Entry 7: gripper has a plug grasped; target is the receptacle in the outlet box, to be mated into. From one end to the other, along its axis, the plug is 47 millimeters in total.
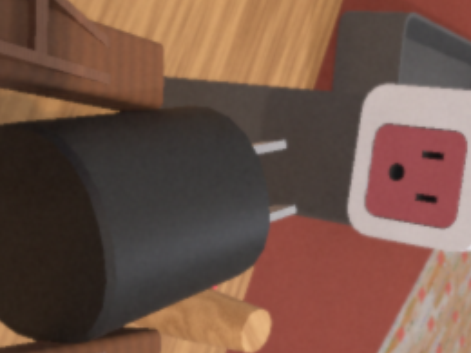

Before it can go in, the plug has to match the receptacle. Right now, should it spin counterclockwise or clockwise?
clockwise
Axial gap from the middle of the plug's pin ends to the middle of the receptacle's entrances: 68 mm
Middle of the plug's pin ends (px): [259, 178]
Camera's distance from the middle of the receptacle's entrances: 18.9 cm

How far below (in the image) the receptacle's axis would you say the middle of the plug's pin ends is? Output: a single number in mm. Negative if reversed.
+6

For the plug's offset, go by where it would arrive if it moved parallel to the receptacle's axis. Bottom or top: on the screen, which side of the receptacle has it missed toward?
bottom
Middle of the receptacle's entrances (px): [414, 174]
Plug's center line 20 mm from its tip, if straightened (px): [182, 170]
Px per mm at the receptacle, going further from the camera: 3.0
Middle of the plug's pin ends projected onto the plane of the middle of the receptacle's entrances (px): [408, 194]
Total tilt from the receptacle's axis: 14°
